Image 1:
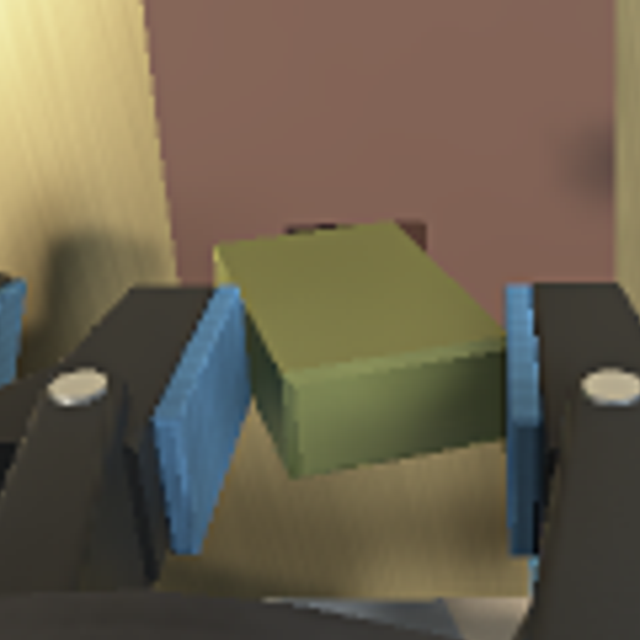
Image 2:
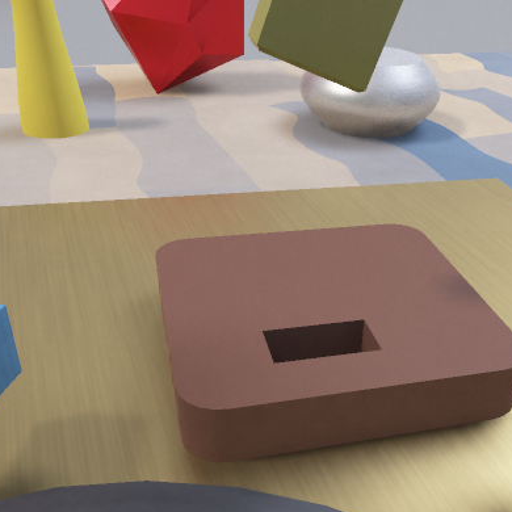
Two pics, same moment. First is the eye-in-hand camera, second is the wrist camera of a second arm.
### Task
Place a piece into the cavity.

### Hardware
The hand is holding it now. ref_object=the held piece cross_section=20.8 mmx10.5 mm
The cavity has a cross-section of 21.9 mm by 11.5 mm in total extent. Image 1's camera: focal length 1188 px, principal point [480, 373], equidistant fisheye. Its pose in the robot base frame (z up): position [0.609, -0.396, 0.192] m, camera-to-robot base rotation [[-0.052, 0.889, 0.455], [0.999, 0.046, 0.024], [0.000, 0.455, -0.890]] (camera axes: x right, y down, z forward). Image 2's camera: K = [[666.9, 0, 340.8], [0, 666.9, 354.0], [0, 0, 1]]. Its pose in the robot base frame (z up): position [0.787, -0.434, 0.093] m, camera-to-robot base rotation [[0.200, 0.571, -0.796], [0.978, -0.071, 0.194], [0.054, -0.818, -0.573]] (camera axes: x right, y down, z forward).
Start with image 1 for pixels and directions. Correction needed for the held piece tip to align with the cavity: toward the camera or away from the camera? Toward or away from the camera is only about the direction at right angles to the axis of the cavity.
Away

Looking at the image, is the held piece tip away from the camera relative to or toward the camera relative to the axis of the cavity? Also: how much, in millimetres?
Toward, 15.9 mm

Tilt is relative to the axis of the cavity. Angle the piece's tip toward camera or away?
toward

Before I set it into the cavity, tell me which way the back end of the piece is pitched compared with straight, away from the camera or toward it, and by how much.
Toward the camera by 8°

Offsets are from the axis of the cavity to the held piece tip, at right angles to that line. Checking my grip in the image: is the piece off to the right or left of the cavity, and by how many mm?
Left, 6.2 mm

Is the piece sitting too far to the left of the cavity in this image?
Yes

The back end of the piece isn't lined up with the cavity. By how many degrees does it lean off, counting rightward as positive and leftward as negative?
+20°

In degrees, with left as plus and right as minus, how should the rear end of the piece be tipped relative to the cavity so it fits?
+20°

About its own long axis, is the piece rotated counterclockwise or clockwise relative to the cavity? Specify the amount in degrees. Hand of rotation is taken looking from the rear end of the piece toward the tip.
Clockwise, 2°

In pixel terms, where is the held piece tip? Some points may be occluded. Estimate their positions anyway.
[305, 273]

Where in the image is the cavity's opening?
[357, 258]

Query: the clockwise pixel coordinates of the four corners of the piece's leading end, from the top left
[220, 248], [383, 226], [385, 296], [226, 320]

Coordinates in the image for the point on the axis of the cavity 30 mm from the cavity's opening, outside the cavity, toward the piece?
[336, 340]

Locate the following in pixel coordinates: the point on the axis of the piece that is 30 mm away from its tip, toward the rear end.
[380, 379]

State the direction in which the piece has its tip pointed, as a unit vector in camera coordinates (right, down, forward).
[-0.36, -0.40, 0.84]

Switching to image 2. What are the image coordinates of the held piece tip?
[305, 67]

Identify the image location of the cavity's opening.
[321, 340]

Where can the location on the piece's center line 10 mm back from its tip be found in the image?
[326, 10]

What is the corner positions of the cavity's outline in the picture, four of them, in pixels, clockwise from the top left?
[262, 331], [364, 319], [382, 349], [273, 363]

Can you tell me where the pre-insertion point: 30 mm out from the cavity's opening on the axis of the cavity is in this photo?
[327, 198]

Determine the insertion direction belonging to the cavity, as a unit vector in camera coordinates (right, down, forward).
[-0.05, 0.82, 0.57]

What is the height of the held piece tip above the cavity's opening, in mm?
47.9 mm

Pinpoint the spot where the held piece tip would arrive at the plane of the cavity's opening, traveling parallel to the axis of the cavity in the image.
[300, 298]

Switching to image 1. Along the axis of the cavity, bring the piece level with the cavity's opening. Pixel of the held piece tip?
[347, 154]
